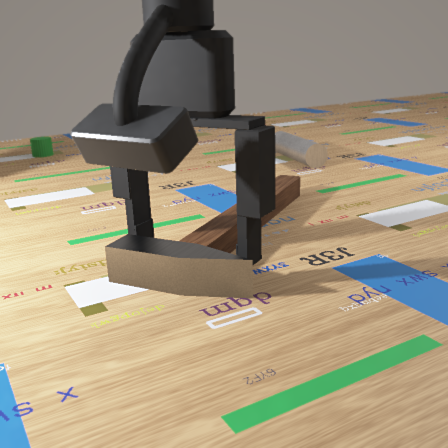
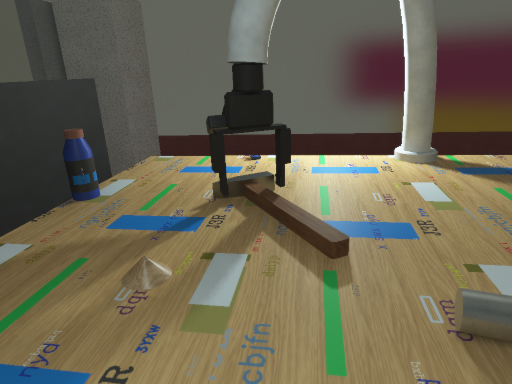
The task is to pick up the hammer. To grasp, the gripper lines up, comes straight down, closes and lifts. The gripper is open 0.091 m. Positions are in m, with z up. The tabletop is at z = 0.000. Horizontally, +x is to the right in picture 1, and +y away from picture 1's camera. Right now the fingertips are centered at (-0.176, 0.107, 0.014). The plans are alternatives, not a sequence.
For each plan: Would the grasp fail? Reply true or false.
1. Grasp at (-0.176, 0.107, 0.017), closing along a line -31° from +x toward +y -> false
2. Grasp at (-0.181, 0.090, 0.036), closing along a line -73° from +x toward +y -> true
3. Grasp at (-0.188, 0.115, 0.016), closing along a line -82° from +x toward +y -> true
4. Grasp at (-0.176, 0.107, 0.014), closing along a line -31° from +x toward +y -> false
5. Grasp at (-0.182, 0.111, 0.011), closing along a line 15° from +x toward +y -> true
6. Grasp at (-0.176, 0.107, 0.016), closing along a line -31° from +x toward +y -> false
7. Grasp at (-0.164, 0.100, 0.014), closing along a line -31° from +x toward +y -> false
